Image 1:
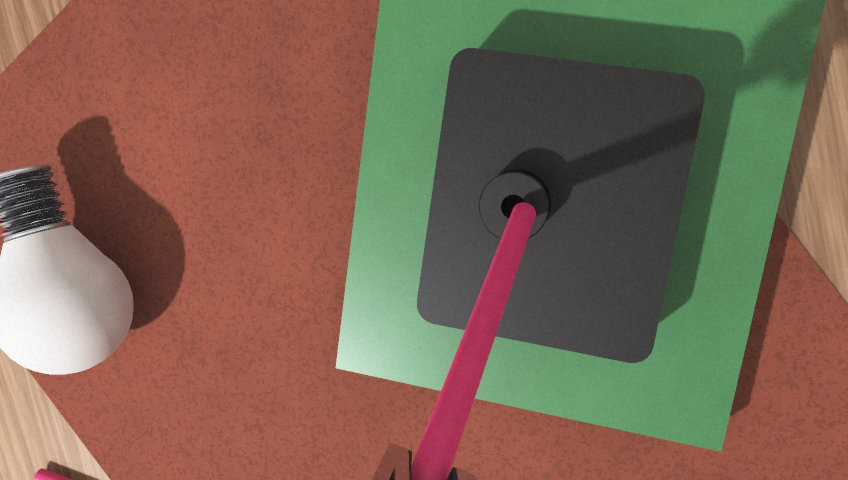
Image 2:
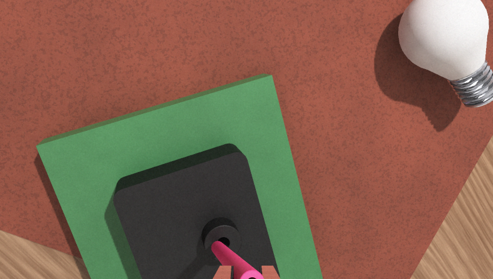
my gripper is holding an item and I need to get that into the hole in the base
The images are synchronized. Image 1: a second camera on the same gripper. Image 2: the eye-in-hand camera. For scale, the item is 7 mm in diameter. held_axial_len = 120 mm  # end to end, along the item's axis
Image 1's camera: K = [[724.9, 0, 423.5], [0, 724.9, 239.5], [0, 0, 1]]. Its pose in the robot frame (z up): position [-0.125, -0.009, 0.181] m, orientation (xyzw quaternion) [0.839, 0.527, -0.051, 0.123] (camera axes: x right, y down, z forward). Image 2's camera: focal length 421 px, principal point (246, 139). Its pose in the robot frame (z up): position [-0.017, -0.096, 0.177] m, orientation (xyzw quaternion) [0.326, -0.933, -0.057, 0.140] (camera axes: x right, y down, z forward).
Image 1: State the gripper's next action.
Tilt the item's tail end 5 degrees right and 21 degrees up in the image, pivoting on its tip. Move the item 4 mm left and 1 mm up in the image. Then guide it straight in.
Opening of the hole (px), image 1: (513, 207)
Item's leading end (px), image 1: (524, 212)
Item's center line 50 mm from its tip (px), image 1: (489, 309)
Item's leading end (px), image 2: (217, 247)
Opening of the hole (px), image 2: (223, 243)
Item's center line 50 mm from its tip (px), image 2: (226, 256)
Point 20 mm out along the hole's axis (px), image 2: (229, 260)
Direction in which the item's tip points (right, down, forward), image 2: [-0.15, 0.17, 0.97]
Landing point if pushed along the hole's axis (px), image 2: (216, 244)
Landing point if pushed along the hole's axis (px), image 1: (525, 211)
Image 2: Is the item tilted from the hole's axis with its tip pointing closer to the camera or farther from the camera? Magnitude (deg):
Farther, 21 degrees
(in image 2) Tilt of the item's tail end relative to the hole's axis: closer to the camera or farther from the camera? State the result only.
Closer
